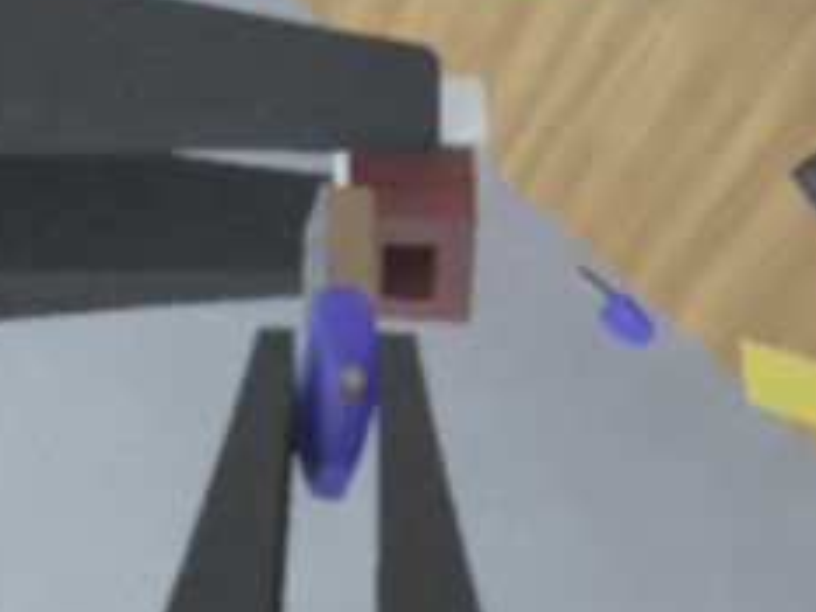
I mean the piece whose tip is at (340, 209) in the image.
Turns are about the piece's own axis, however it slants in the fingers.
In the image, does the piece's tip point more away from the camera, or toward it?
Away
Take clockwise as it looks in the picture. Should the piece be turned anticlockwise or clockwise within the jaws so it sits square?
Anticlockwise
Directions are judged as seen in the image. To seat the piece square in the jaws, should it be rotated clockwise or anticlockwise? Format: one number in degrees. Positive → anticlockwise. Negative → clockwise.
+12.2
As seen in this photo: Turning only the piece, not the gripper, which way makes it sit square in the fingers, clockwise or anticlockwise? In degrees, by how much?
Anticlockwise, 12.2 deg
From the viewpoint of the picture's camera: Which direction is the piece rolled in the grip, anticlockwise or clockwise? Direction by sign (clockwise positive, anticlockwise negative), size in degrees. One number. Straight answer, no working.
+12.2
